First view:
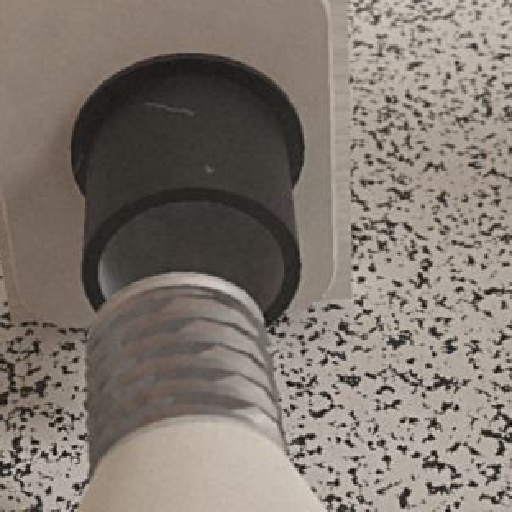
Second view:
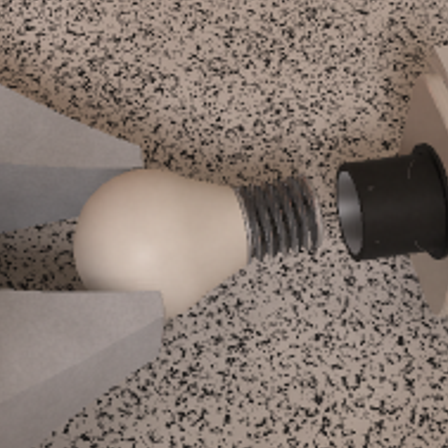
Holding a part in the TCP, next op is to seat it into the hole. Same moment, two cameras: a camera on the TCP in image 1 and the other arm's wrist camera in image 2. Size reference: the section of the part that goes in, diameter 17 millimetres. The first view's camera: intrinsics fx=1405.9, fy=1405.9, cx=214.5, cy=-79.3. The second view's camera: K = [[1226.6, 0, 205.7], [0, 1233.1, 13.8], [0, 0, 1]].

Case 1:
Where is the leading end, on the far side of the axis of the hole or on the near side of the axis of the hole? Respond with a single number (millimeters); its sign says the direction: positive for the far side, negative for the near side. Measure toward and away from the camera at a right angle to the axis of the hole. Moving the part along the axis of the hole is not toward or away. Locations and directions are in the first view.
-0.1
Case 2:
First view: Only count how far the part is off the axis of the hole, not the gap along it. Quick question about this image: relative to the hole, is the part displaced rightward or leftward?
It's displaced leftward.
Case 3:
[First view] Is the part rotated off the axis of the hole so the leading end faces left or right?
left
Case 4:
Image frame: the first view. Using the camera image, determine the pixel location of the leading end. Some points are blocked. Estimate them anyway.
(175, 334)
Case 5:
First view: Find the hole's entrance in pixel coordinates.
(191, 273)
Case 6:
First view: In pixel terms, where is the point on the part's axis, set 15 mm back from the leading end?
(189, 472)
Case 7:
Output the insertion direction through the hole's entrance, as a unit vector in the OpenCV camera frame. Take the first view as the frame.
[-0.04, -0.49, 0.87]
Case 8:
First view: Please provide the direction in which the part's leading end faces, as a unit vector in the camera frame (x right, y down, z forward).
[-0.10, -0.51, 0.86]
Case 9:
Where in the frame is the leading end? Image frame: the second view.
(312, 210)
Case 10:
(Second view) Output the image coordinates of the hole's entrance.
(349, 212)
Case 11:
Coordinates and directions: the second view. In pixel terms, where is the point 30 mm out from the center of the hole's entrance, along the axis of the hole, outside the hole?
(214, 230)
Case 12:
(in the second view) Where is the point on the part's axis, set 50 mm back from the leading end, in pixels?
(85, 257)
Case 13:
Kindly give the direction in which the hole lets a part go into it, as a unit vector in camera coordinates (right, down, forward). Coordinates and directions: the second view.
[0.98, -0.10, 0.17]
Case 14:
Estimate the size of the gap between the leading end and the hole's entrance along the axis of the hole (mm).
8.1 mm
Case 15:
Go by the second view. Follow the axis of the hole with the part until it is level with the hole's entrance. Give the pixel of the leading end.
(347, 205)
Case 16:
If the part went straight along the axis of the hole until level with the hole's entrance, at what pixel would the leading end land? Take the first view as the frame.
(174, 272)
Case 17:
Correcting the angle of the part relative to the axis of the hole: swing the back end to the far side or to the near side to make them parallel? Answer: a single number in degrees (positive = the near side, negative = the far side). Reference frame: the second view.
-1
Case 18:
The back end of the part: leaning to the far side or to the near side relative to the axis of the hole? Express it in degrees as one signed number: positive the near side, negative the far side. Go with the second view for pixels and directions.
+1
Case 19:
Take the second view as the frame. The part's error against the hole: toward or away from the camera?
Away
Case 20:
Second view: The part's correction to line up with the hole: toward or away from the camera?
Toward
